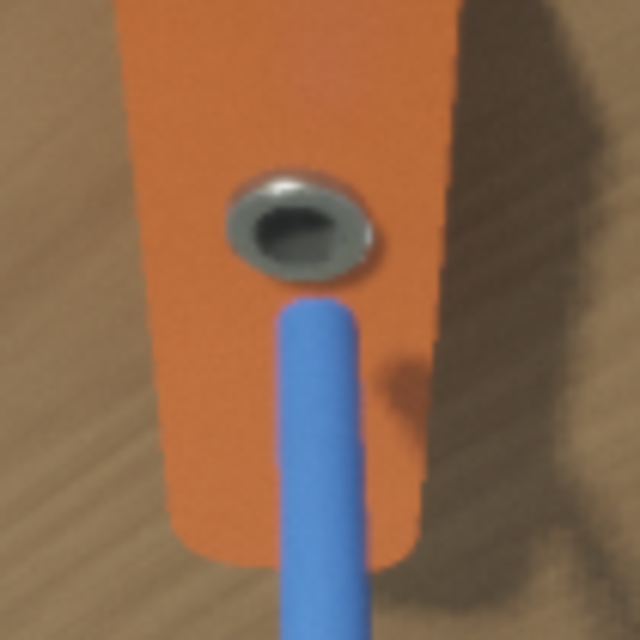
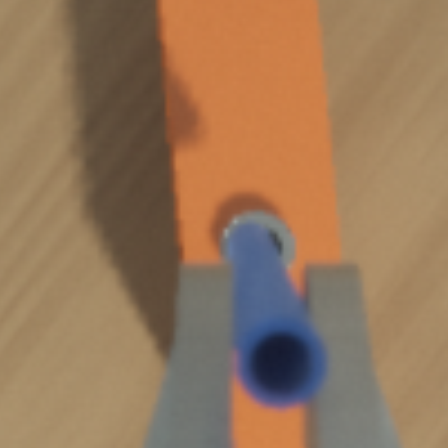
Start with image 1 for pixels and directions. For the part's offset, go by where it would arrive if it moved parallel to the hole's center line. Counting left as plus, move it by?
2.2 mm
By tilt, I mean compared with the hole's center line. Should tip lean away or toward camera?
toward
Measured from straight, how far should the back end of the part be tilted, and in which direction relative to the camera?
6°, away from the camera
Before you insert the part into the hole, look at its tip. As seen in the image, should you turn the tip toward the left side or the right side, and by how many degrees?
The right side, 4 degrees
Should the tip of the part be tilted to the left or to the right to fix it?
The tip should be tilted to the right.
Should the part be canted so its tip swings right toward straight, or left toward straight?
Right
